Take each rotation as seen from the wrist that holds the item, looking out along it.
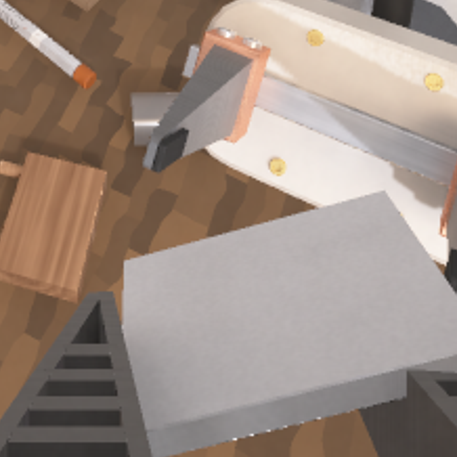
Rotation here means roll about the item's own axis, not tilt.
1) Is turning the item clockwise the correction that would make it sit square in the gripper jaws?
Yes
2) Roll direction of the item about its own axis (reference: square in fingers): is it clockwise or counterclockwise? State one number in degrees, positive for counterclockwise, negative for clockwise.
18
